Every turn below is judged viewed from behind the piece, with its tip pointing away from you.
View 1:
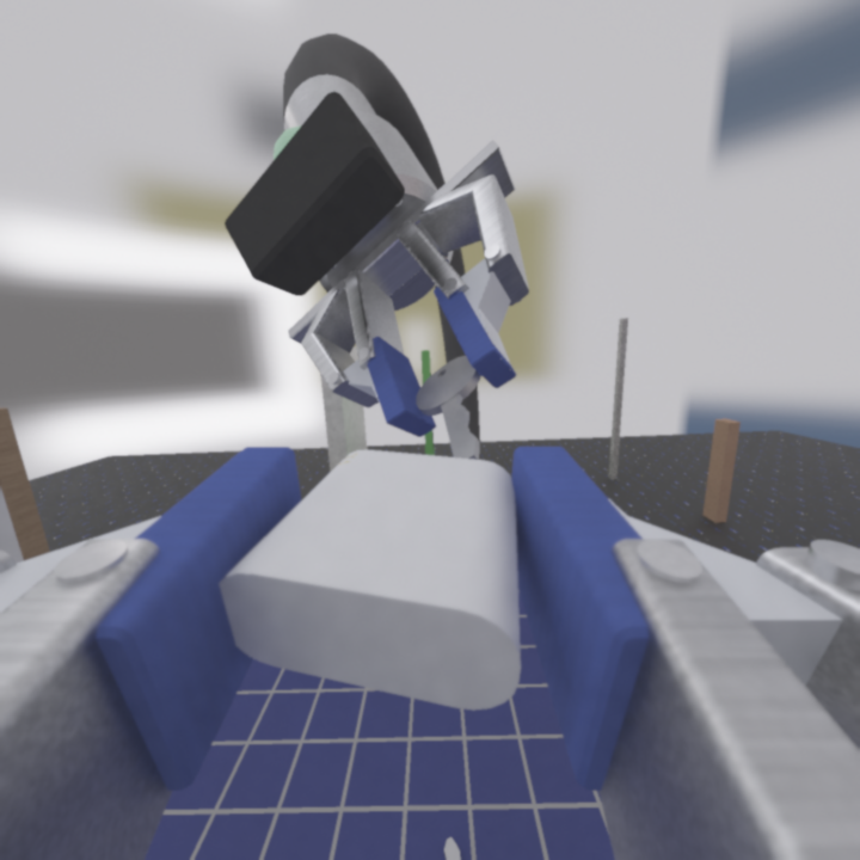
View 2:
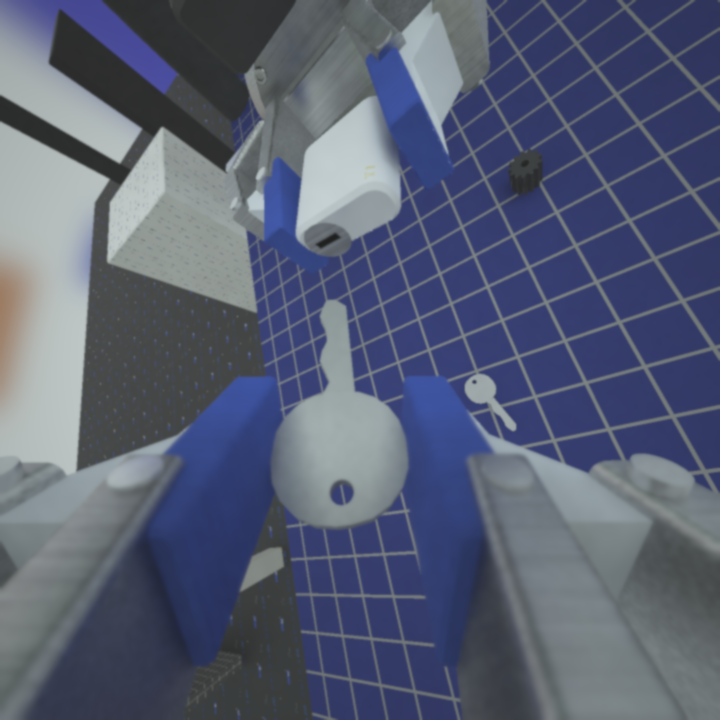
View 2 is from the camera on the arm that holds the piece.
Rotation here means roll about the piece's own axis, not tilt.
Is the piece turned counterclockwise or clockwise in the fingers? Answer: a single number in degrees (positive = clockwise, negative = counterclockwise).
-1
